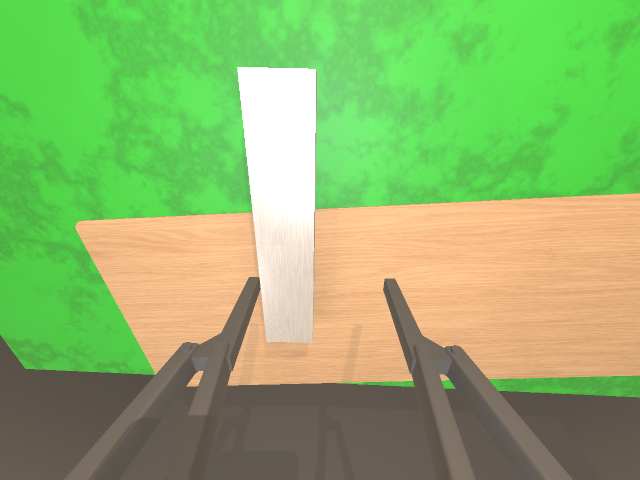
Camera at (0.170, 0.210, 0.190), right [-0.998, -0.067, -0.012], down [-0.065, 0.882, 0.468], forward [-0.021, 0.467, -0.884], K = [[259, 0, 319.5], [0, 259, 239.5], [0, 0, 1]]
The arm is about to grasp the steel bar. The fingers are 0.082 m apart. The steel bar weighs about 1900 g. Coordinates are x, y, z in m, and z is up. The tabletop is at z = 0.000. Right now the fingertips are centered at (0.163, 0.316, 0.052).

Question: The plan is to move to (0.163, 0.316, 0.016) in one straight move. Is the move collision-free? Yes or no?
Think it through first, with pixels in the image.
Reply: Path of the gripper's tip: (321, 283) to (322, 255)
Height above the table: 0.052 m to 0.016 m
After 0.023 m, a finger hits the steel bar at (258, 269).
Answer: No
